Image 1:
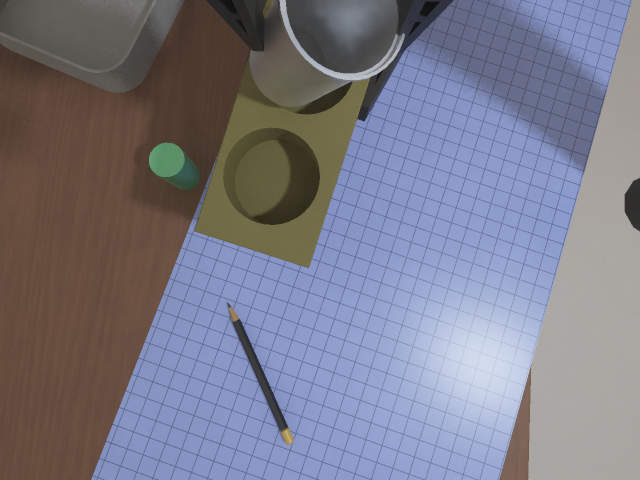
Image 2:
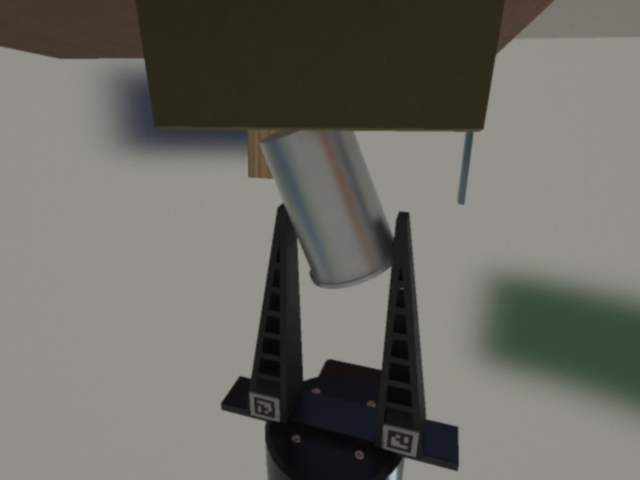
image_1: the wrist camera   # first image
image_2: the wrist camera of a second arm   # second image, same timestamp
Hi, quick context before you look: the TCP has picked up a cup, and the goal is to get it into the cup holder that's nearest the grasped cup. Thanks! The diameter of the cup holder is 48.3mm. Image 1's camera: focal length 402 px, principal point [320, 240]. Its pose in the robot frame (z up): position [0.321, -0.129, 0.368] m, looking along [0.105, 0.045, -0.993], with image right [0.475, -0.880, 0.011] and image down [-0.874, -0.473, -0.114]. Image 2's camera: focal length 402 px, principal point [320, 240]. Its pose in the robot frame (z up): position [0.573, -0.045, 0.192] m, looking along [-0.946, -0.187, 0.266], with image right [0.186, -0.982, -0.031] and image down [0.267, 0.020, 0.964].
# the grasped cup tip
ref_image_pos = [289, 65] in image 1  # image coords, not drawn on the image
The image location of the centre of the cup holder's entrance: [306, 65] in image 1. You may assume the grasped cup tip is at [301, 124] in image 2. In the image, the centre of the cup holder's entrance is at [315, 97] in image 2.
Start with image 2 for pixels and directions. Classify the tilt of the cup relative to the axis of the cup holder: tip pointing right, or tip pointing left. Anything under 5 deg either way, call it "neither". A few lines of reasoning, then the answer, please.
Tip at [301, 124]
50 mm back along its center line: [343, 231]
If it were straight, that would be at [302, 237]
The difference has a component of 40.6 px right
At about 2.2 px/mm, that's 40.6 / 2.2 = 18.5 mm
Its rear end leans asin(18.5 / 50) = 22° that way, so its tip points left
Answer: Left

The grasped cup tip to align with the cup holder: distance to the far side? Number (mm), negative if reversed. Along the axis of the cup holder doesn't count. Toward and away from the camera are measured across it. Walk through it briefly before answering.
Image 2: tip at [301, 124], cup holder at [315, 97]
Image 1: tip at [289, 65], cup holder at [306, 65]
Let g be the gap along the axis, d the offset away from image 2's camera, and s the offset to the right in image 2
s ≈ -5.6 mm
In image 2 it looks 10.4 mm out along the axis: 1.0 g - 0.07 d = 10.4
In image 1 it looks 0.7 mm out along the axis: 0.38 g - 0.84 d - 0.4 s = 0.7
Solving: g = 10.9 mm, d = 6.8 mm
Answer: -6.8

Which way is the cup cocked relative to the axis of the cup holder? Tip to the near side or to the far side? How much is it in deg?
Far side, 1 deg
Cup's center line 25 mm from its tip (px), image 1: [306, 48]
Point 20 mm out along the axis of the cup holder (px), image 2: [315, 150]
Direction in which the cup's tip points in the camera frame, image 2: [-0.36, -0.86, -0.36]
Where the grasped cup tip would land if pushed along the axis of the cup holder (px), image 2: [301, 96]
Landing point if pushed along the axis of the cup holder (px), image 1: [291, 74]

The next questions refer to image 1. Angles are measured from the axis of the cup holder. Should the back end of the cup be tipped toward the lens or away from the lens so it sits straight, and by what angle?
Away from the lens, 9°

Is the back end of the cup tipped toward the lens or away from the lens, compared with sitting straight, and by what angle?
Toward the lens, 9°
